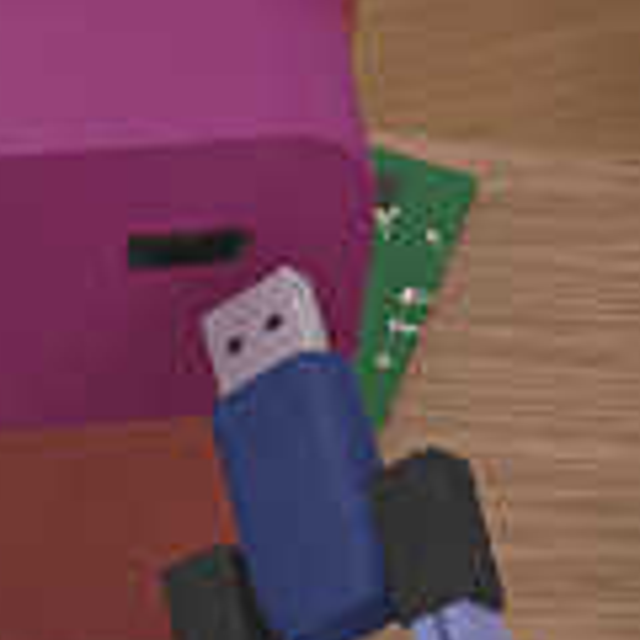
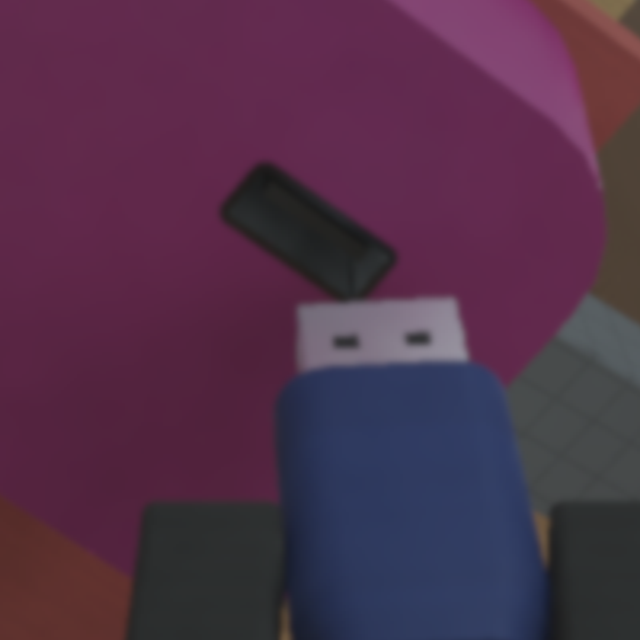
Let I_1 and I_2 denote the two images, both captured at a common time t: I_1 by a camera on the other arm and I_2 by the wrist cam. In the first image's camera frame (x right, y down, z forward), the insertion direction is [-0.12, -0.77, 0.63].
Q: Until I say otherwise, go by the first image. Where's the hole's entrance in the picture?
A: [186, 249]
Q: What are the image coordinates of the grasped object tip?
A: [254, 298]
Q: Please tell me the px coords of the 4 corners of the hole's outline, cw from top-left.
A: [132, 240], [242, 232], [240, 257], [131, 266]
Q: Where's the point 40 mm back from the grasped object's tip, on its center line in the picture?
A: [342, 612]
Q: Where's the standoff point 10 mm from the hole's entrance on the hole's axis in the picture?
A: [197, 323]
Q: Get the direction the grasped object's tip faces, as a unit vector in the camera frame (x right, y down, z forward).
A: [-0.21, -0.76, 0.61]
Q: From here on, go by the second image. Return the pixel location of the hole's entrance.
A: [308, 235]
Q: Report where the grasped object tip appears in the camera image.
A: [376, 325]
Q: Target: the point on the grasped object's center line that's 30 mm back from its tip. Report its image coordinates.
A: [413, 568]
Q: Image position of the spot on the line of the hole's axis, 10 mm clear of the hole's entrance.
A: [307, 294]
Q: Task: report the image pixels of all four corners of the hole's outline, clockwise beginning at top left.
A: [264, 168], [389, 257], [352, 299], [227, 213]
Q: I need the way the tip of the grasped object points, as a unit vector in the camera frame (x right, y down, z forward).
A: [-0.09, -0.46, 0.88]
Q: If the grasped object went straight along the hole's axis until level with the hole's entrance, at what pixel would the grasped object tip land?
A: [374, 281]
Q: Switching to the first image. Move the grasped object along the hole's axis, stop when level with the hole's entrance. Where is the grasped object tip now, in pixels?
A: [245, 244]
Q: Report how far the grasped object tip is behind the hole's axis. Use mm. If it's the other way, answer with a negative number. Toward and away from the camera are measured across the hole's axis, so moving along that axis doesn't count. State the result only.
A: +0.8
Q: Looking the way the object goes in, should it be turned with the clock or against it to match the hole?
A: With it
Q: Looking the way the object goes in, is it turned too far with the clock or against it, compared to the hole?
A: Against it
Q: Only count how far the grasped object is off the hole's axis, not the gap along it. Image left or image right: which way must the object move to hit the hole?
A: Image left
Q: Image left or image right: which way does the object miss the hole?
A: Image right
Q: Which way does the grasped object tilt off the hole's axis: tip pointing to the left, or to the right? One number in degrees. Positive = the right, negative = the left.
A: -5.3
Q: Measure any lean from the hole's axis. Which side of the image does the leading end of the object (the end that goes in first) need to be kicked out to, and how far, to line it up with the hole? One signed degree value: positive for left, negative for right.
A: -5.3°
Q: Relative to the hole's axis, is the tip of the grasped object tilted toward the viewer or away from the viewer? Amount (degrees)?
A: Toward, 1.3 degrees
